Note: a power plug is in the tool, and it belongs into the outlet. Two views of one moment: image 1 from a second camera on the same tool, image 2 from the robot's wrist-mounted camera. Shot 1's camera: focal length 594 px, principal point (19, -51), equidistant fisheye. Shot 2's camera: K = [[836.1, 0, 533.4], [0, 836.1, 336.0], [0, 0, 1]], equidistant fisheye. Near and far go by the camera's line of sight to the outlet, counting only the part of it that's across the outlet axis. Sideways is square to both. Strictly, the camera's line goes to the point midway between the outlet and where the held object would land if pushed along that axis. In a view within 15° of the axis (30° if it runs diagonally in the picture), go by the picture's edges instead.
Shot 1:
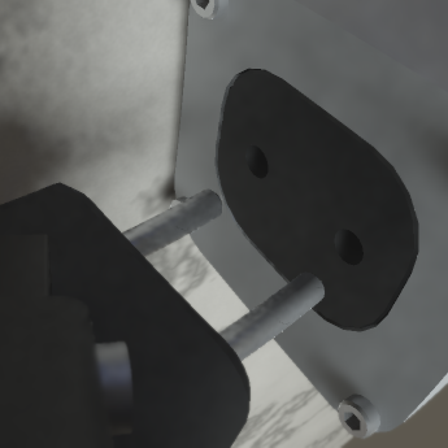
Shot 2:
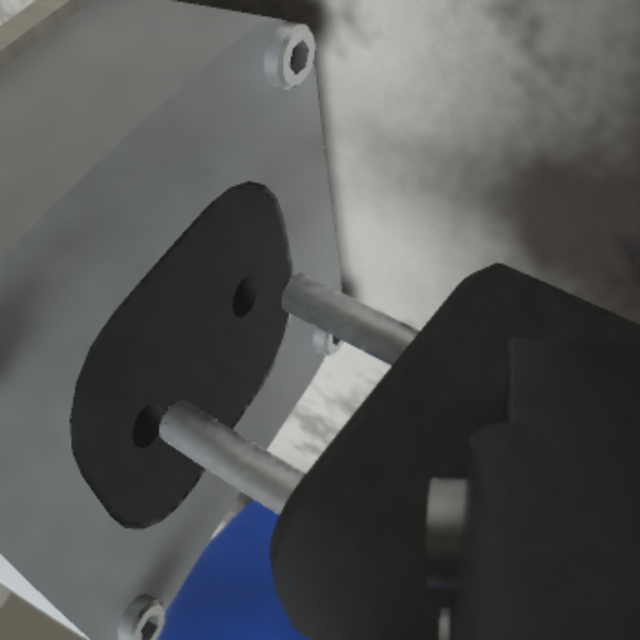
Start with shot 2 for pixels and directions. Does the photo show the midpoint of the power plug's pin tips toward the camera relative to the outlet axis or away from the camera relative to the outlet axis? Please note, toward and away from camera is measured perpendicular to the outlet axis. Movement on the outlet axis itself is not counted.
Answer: Toward
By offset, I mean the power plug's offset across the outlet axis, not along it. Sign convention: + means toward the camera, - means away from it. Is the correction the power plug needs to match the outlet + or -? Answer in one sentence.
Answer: The correction is -.
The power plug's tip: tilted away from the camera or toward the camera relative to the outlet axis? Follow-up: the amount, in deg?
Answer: Away, 2 degrees
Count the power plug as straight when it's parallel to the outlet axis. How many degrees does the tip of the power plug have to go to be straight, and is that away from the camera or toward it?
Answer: 2°, toward the camera
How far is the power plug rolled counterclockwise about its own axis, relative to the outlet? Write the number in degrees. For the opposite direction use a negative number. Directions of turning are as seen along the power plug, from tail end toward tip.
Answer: 0
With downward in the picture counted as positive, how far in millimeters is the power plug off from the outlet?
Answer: -2 mm
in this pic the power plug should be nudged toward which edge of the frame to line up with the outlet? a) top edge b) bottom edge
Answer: b
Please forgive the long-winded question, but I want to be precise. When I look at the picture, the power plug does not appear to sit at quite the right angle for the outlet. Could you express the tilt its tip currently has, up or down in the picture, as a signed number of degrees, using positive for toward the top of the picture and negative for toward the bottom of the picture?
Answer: +7°
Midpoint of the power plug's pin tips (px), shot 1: (261, 241)
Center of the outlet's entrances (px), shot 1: (300, 202)
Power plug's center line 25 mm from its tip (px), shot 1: (98, 337)
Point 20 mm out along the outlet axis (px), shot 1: (170, 267)
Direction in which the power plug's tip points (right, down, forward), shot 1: [0.89, -0.21, 0.41]
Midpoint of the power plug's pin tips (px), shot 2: (233, 351)
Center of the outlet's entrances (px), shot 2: (198, 357)
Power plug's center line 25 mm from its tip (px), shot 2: (446, 467)
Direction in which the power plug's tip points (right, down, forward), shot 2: [-0.88, -0.41, 0.23]
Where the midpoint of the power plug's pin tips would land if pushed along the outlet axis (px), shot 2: (188, 333)
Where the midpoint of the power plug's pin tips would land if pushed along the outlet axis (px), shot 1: (294, 223)
